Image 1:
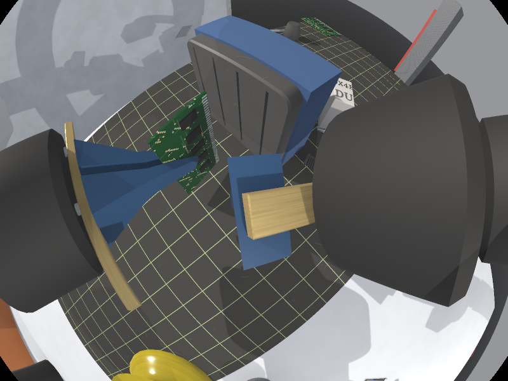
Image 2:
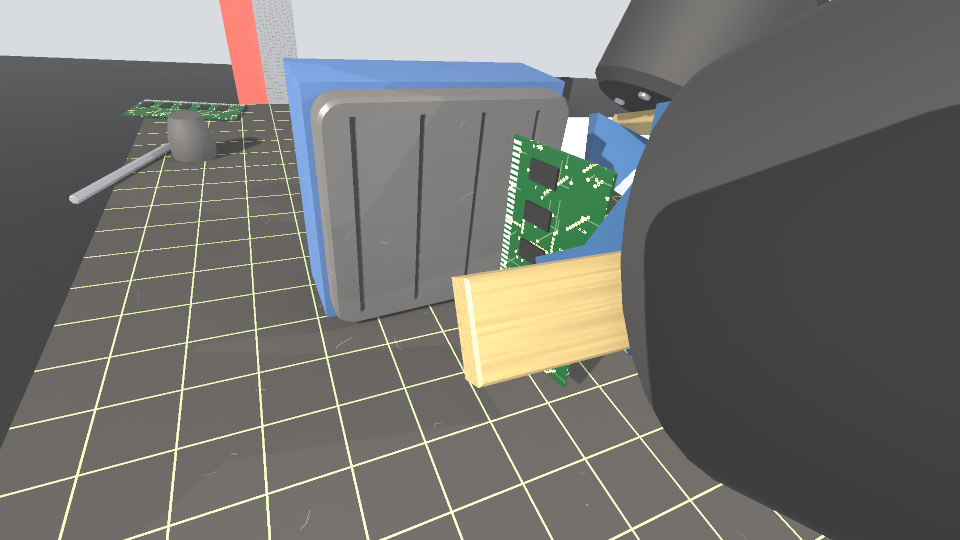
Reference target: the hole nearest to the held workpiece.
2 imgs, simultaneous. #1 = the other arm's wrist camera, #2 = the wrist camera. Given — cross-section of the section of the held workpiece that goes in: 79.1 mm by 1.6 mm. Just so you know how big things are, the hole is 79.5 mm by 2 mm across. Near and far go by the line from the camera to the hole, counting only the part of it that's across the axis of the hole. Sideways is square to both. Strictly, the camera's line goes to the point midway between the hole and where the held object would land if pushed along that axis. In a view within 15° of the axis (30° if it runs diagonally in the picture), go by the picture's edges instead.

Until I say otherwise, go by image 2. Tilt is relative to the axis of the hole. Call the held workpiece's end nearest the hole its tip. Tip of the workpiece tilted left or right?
Left
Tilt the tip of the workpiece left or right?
Right
